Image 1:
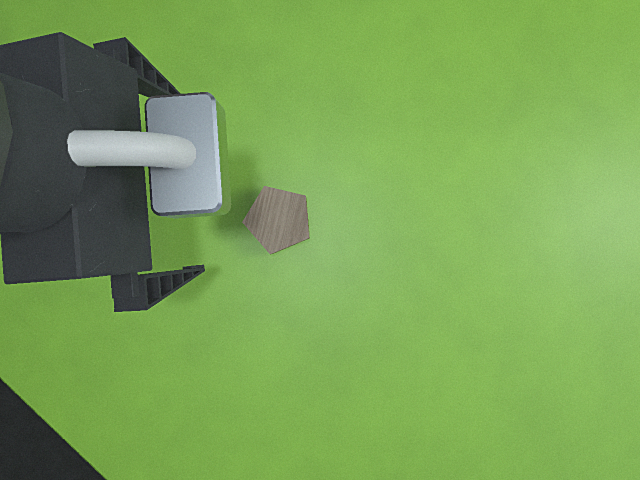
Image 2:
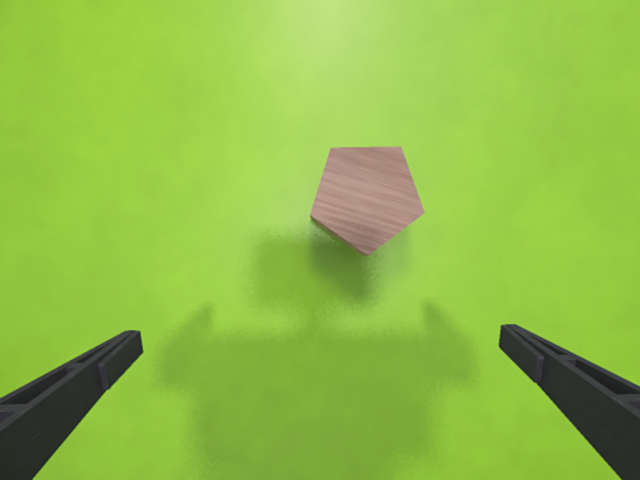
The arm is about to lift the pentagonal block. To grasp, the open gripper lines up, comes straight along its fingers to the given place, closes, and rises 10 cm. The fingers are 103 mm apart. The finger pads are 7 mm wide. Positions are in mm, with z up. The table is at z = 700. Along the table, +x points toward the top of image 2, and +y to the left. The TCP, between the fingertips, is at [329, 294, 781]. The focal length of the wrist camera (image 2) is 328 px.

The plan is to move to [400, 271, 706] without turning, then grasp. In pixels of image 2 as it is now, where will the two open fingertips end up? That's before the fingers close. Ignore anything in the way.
[266, 167] and [461, 164]

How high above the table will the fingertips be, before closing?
6 mm

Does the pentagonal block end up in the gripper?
Yes.

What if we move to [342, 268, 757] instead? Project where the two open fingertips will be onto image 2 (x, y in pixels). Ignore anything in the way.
[251, 288] and [534, 283]
